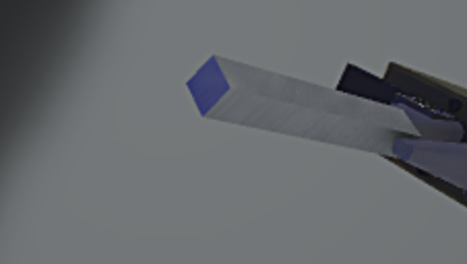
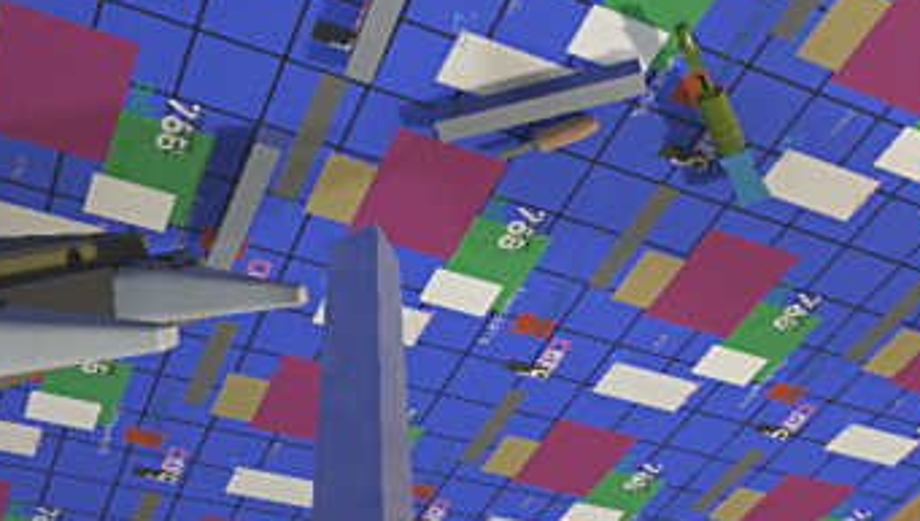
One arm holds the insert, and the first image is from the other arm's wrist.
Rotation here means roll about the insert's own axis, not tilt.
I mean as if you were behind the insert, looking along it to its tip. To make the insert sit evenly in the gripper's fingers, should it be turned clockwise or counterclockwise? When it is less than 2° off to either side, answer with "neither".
clockwise

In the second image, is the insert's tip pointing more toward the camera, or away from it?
away

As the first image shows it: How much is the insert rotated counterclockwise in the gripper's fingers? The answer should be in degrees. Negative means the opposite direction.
-26
